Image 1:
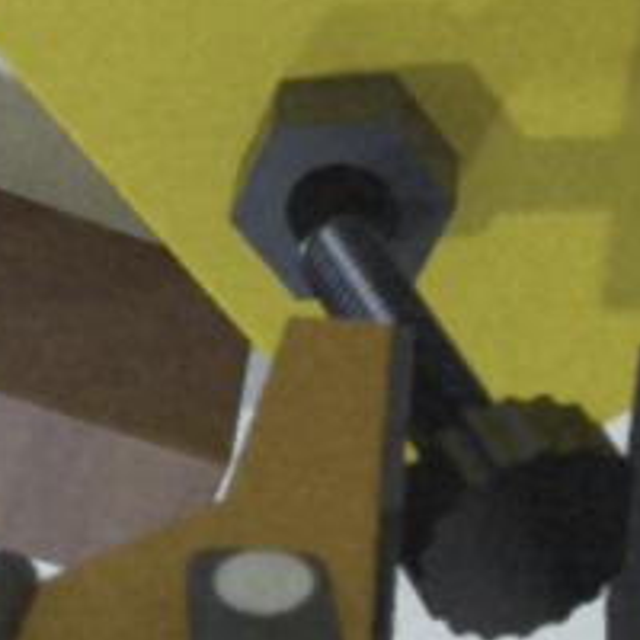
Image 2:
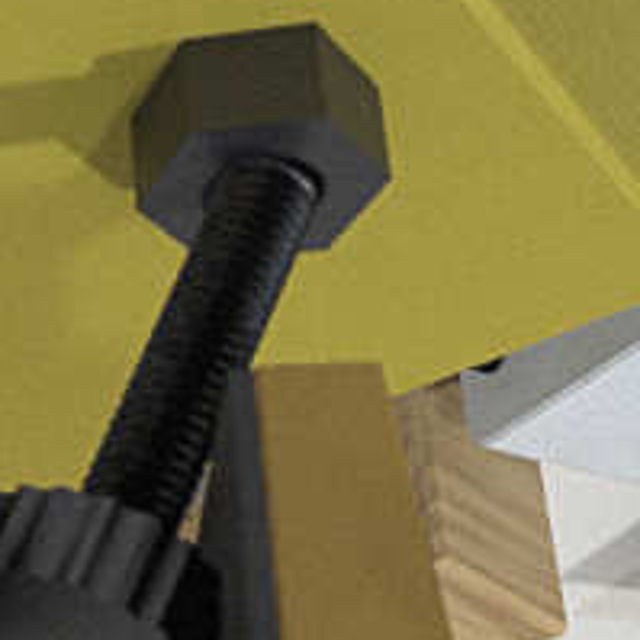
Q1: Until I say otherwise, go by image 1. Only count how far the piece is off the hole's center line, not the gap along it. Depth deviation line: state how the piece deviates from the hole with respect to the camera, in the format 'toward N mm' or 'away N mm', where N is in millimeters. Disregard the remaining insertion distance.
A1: away 2.2 mm
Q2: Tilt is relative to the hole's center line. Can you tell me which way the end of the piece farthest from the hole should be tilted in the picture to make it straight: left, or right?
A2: Left
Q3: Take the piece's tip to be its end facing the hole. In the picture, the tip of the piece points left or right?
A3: left
